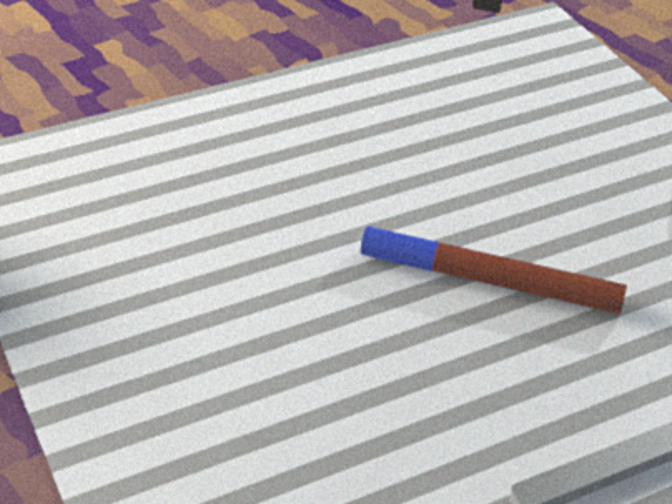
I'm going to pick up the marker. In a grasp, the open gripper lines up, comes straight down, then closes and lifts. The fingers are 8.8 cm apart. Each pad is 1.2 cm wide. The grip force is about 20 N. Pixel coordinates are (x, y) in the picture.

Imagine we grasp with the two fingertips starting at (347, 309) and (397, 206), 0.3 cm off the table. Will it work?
Yes.
